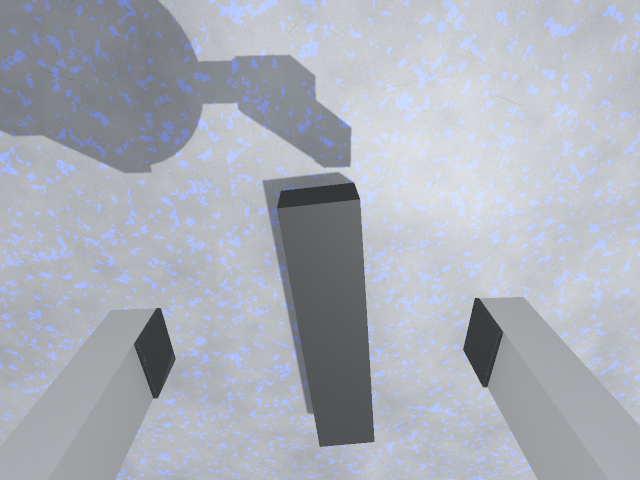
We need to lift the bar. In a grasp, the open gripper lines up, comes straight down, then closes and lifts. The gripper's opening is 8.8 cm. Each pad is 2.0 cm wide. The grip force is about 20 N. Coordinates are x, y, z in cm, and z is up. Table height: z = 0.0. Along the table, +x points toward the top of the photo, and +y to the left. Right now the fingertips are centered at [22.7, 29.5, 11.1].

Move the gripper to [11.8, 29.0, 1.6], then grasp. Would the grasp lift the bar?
Yes
